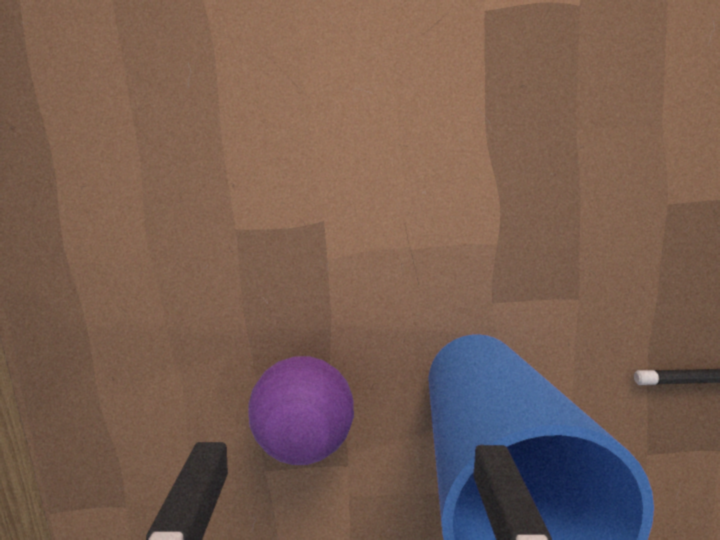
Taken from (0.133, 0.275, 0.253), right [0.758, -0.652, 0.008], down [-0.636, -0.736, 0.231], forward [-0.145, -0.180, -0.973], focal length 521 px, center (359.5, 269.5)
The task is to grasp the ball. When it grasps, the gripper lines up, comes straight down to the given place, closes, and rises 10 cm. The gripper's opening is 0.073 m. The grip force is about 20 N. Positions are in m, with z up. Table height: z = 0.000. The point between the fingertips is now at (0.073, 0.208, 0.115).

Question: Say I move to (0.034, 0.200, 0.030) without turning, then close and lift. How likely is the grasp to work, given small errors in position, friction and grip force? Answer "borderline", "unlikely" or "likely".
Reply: likely

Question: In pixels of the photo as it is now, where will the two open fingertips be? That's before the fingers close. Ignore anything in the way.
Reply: (222, 413) and (378, 414)

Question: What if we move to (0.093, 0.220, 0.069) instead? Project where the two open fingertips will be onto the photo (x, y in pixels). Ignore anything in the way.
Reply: (272, 332) and (467, 334)

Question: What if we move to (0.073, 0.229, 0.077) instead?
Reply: (211, 357) and (414, 359)
